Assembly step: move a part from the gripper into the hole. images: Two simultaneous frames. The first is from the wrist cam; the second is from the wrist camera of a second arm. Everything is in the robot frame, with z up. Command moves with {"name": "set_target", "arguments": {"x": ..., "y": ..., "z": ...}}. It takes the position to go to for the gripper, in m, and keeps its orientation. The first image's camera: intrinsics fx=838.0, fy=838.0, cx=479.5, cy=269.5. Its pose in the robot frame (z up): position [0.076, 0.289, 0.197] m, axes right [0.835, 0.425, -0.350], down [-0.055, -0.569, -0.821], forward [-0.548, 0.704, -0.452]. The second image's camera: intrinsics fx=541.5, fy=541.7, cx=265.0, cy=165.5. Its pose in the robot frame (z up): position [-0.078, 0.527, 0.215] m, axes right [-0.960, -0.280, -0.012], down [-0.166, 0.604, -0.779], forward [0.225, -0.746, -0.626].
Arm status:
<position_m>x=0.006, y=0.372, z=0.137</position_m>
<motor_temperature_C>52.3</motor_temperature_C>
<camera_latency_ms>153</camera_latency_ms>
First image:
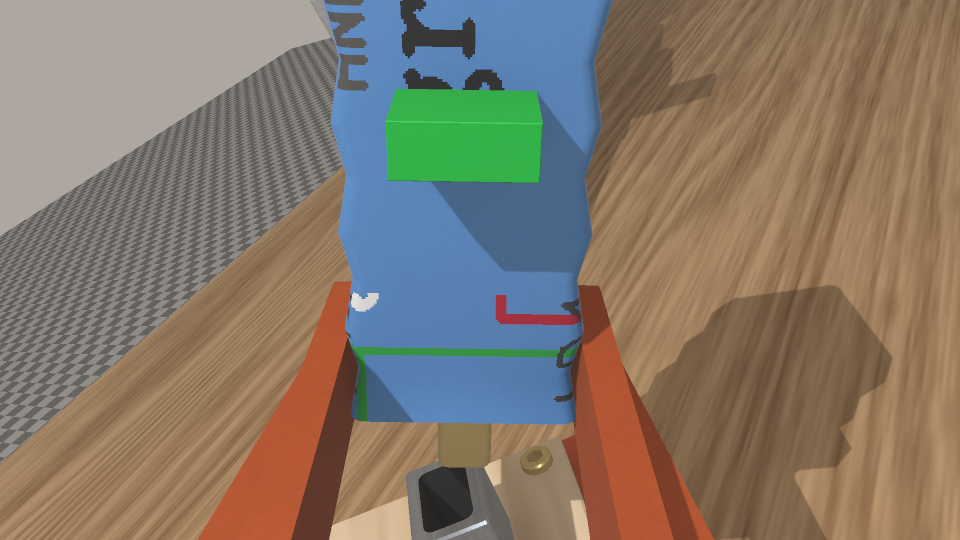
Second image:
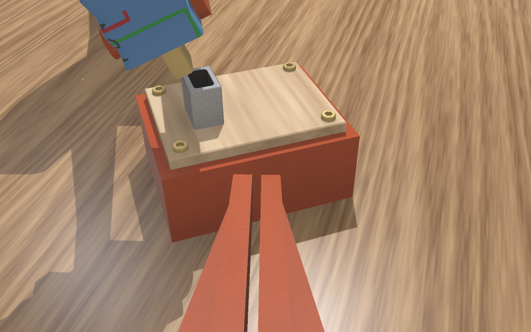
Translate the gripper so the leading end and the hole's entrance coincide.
{"name": "set_target", "arguments": {"x": 0.002, "y": 0.367, "z": 0.130}}

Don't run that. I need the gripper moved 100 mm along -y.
{"name": "set_target", "arguments": {"x": 0.006, "y": 0.272, "z": 0.137}}
